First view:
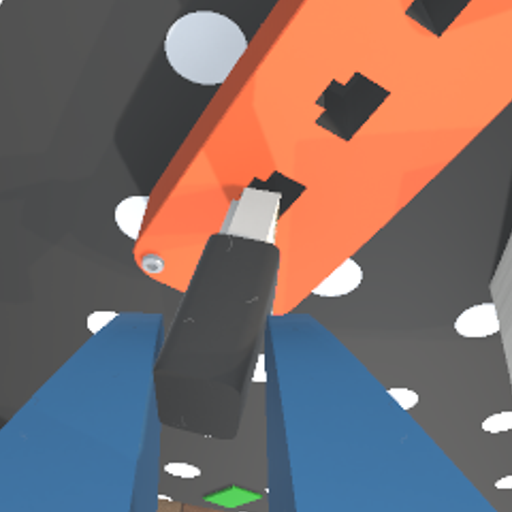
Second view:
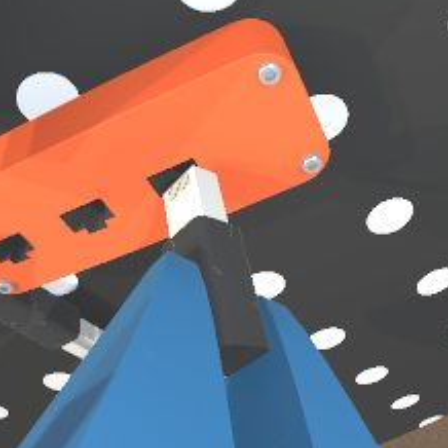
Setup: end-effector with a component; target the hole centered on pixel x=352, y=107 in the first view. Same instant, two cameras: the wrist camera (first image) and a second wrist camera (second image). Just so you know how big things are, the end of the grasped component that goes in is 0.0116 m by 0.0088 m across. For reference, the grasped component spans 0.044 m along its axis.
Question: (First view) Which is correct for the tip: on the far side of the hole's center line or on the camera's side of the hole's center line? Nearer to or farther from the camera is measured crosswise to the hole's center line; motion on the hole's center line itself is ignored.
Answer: far side

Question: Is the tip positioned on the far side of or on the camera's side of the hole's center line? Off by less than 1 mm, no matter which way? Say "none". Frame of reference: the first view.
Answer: far side

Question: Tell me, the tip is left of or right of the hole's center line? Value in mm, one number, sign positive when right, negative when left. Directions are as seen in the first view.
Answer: -16.2

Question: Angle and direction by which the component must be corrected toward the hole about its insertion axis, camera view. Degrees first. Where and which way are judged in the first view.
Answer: 28° clockwise

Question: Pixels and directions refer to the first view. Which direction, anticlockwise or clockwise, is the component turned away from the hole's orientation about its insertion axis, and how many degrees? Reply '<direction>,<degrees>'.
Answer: anticlockwise,28

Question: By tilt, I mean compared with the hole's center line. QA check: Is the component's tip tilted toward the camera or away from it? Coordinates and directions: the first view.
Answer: The tip is tilted 5° away from the camera.

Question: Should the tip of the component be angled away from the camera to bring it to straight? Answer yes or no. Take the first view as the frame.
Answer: no
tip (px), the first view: (260, 214)
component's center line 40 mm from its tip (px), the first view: (202, 386)
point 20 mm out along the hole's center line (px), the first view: (361, 185)
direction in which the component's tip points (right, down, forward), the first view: [0.26, -0.60, 0.76]
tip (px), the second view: (189, 183)
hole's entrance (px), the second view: (86, 216)
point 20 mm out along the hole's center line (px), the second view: (82, 280)
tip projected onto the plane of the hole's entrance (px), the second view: (188, 176)
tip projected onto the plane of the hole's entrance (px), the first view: (261, 205)

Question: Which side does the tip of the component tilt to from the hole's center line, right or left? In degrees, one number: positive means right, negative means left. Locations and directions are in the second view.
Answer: -5

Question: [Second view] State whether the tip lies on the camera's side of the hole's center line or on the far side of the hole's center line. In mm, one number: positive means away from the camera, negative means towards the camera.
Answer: -12.5

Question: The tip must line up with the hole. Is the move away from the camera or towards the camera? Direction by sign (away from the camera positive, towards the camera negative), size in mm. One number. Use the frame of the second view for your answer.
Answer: 12.5
